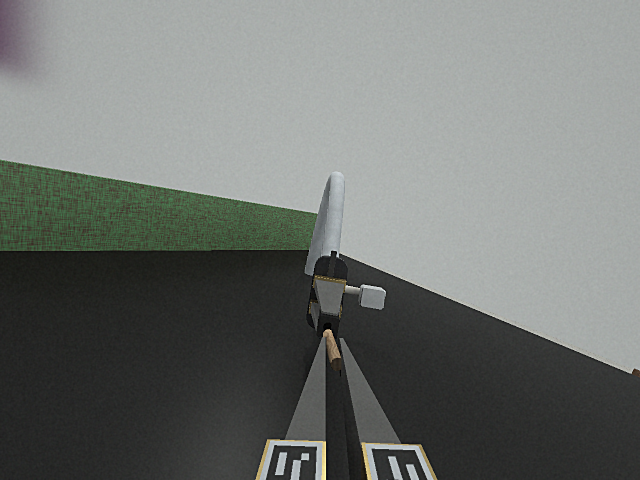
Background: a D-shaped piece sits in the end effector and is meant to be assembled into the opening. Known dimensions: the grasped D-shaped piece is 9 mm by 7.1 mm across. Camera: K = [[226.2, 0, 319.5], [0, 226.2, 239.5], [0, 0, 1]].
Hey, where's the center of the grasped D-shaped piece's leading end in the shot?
[328, 334]
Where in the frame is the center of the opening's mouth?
[328, 327]
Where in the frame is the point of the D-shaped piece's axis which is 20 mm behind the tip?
[331, 346]
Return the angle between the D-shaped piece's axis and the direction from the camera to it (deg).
26
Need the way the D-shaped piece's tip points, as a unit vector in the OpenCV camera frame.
[-0.11, -0.03, 0.99]
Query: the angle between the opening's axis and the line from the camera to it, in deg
21
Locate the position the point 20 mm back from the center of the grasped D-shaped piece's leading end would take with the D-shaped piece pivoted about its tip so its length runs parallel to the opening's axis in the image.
[328, 345]
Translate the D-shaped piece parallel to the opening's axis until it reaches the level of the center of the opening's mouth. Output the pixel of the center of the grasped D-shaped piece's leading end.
[327, 322]
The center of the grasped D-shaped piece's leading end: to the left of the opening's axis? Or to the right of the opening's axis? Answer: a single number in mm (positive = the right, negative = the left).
0
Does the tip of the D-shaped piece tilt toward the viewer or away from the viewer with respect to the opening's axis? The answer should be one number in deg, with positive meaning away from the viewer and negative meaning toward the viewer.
-2
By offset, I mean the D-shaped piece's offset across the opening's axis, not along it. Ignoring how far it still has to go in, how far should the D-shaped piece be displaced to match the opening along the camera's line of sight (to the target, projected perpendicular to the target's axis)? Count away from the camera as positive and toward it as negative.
+4 mm
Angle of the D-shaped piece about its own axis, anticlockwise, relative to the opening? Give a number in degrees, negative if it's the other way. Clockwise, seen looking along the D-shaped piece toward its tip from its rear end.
9
